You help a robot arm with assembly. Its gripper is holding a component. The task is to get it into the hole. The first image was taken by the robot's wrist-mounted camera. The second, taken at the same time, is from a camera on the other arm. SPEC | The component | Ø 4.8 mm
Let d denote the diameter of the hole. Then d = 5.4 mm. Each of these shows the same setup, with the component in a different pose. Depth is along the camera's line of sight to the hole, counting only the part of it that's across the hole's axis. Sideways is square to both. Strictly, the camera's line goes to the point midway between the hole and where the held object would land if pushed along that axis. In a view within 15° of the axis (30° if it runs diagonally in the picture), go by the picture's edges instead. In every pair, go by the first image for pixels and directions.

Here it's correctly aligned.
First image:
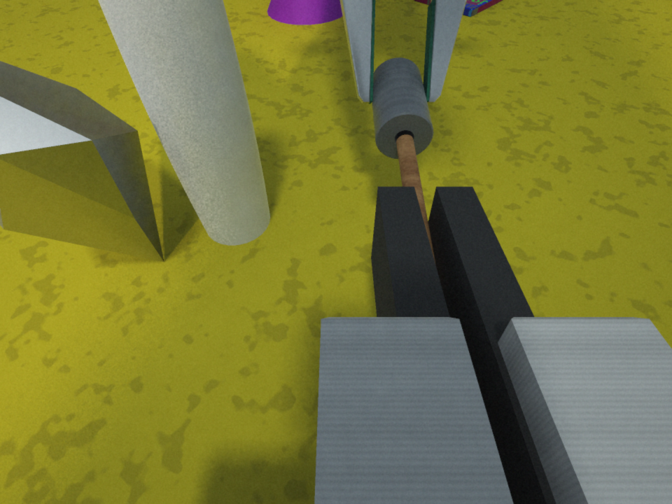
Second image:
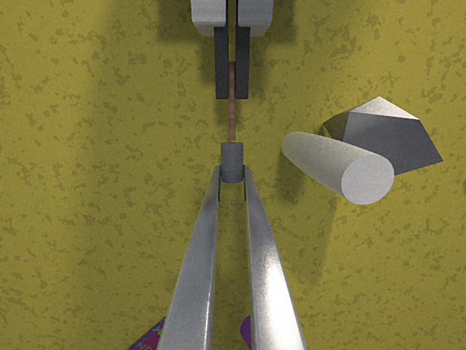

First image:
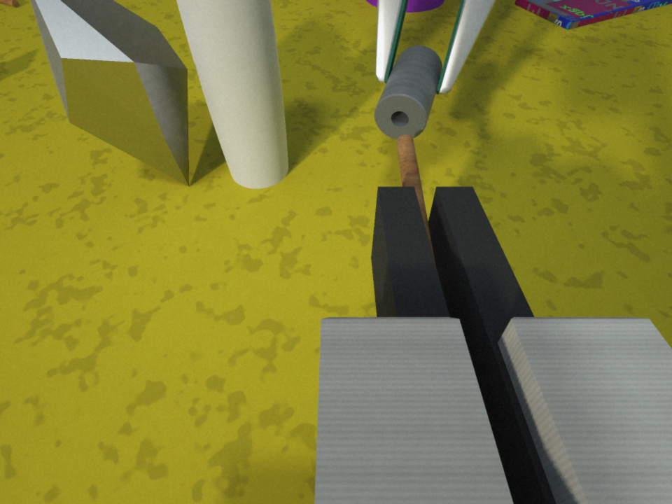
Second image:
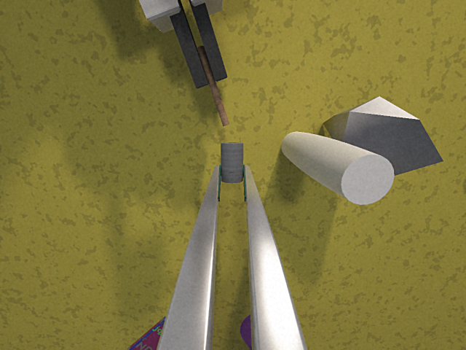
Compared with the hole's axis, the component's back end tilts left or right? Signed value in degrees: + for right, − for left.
18.2

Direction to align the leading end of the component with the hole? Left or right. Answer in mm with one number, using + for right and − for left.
-3.6

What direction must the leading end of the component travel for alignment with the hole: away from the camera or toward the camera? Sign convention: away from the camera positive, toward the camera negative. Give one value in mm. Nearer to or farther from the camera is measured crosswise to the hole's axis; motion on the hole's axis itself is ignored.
2.6
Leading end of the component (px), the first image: (404, 141)
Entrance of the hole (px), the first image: (399, 119)
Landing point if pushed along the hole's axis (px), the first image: (413, 115)
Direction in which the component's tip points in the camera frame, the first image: [0.00, -0.83, 0.55]

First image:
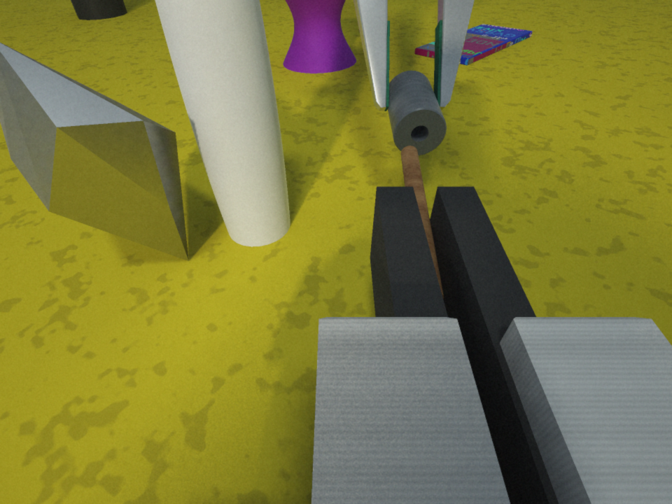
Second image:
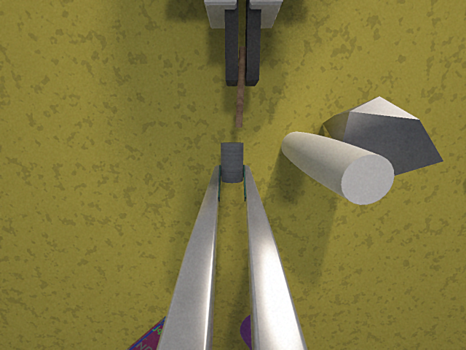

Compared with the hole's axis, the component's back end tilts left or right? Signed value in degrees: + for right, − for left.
-2.7

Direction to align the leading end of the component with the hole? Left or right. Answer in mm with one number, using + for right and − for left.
4.4
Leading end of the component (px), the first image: (409, 152)
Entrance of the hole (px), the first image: (419, 133)
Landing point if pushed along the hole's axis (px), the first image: (404, 133)
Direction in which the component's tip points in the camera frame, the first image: [0.05, -0.75, 0.66]

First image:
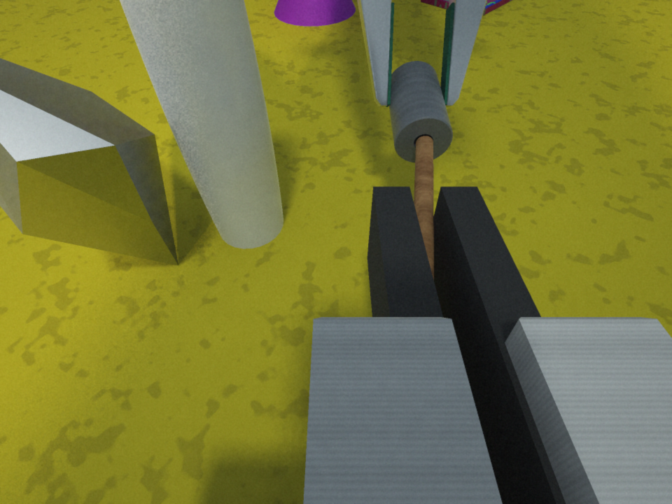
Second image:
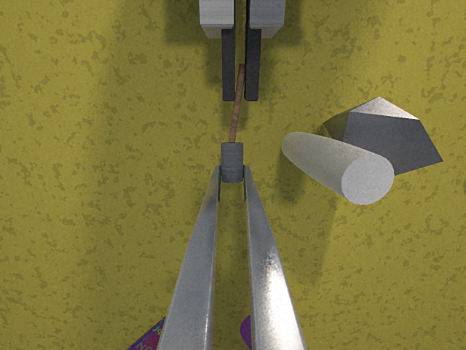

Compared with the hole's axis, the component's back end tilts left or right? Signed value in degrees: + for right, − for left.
-7.7

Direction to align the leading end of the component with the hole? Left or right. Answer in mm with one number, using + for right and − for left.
-0.3
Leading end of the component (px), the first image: (424, 143)
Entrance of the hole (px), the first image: (423, 142)
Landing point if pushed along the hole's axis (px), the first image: (424, 141)
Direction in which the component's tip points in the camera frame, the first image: [0.15, -0.82, 0.56]
